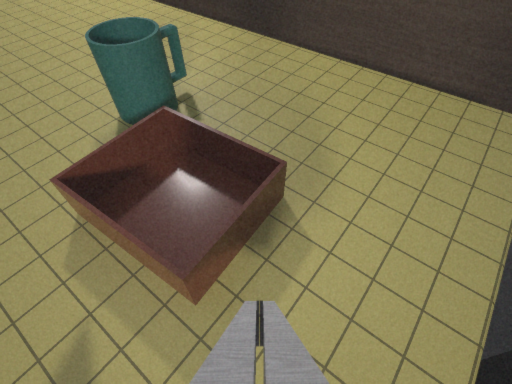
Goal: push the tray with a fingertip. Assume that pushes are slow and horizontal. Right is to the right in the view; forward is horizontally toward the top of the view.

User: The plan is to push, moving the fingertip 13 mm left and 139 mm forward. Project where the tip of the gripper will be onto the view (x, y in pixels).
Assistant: (243, 153)

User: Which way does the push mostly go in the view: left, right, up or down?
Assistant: up

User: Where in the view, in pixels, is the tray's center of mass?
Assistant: (178, 194)

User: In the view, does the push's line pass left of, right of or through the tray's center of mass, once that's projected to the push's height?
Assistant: Right of it

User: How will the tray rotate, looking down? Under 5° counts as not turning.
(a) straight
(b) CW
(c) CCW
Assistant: c

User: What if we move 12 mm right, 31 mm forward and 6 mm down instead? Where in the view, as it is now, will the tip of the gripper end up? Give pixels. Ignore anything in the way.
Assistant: (276, 268)
